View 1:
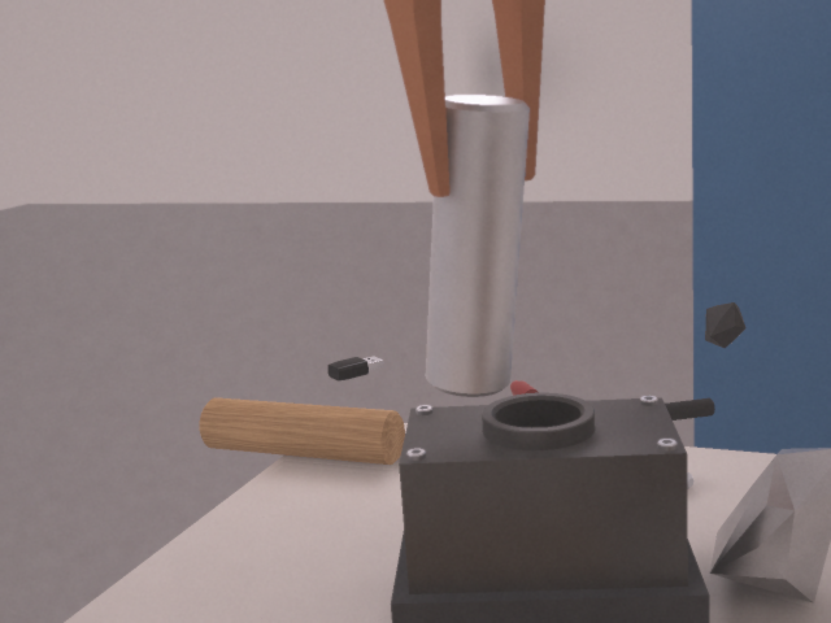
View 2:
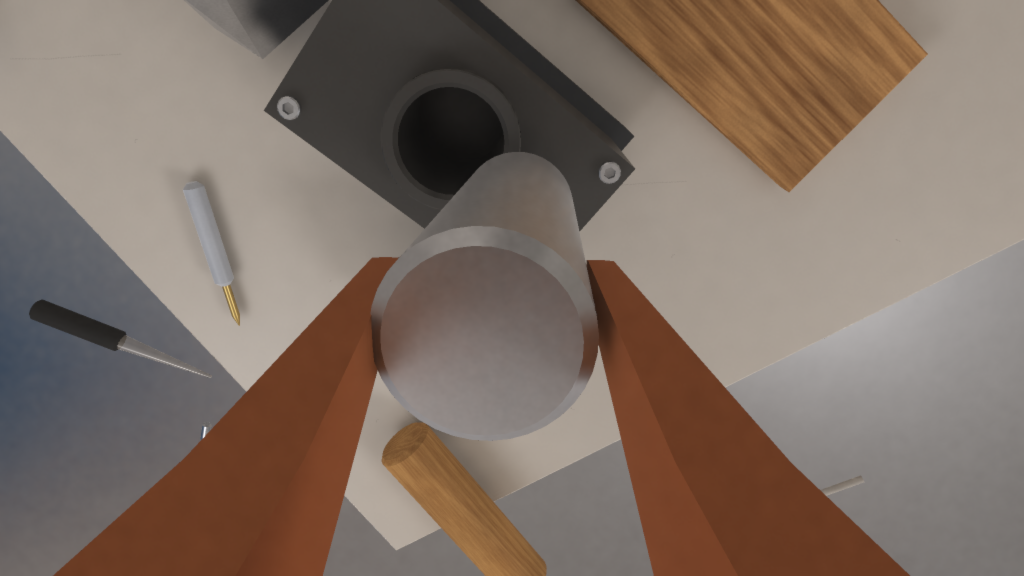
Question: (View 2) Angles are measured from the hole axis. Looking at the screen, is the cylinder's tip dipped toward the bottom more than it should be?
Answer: Yes

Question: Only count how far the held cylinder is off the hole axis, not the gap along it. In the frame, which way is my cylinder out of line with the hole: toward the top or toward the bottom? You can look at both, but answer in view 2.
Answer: bottom

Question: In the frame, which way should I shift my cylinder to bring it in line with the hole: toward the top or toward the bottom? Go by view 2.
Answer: top

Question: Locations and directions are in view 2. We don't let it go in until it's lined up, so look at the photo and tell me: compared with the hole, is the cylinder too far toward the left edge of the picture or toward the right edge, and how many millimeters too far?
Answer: Toward the right edge, 18.8 mm

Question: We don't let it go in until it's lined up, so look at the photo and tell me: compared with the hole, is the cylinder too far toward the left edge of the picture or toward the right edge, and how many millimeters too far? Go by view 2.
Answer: Toward the right edge, 18.8 mm

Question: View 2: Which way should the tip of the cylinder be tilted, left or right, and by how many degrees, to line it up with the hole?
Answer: Left, 3 degrees

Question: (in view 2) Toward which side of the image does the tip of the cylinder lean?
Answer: Right
